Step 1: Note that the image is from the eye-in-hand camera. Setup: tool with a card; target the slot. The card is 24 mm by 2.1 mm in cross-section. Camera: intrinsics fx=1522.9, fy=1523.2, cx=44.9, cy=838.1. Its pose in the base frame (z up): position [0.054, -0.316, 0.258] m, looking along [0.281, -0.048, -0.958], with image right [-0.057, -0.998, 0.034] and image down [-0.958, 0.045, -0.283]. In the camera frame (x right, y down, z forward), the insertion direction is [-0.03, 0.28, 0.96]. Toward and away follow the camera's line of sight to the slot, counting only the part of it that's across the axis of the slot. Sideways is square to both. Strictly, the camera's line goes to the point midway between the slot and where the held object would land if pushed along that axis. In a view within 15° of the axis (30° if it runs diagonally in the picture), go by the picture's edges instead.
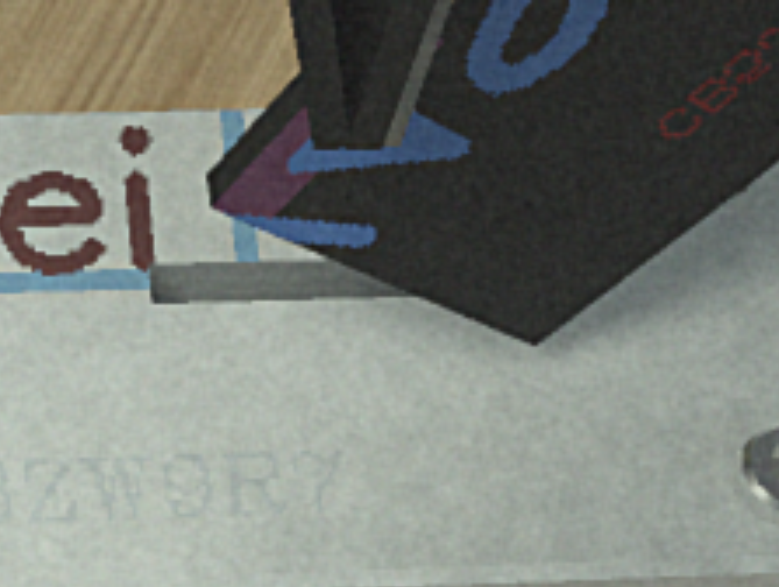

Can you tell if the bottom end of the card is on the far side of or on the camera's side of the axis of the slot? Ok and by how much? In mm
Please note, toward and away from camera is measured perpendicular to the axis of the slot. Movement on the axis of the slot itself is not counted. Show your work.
Leading end at [379, 269], slot at [351, 278]
Gap along the axis ≈ 8.4 mm
Pushed straight in, it lands at [345, 359]
Its miss has a component of 78.8 px towards the camera
Scale that way ≈ 14.12 px/mm
Offset = 78.8 / 14.12 = 5.6 mm
=> Camera's side, 5.6 mm
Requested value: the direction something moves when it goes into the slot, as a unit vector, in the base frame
[0.00, 0.00, -1.00]
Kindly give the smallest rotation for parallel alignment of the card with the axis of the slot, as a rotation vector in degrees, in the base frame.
[-30, -5, 0]
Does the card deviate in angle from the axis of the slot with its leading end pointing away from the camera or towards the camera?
Towards
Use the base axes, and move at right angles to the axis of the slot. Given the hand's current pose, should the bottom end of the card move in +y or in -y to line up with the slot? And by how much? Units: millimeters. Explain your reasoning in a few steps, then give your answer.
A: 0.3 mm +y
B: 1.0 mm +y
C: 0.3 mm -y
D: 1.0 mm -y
Move right ≈ -1.4 mm, along [-0.40, -0.92, 0.00]
Move away from the camera ≈ 5.6 mm, along [0.92, -0.40, 0.00]
y: -1.4 × -0.92 + 5.6 × -0.4 = -1.0 mm
=> D
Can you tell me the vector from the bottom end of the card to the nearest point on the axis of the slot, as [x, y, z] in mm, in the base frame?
[5.7, -1.0, 0.0]
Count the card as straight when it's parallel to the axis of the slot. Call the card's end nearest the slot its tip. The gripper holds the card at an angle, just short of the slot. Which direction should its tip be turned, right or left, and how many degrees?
Right, 25 degrees
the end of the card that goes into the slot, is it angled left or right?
left
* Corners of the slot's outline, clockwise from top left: [147, 264], [547, 253], [554, 292], [151, 304]
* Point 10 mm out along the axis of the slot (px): [392, 162]
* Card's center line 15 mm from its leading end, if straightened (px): [460, 56]
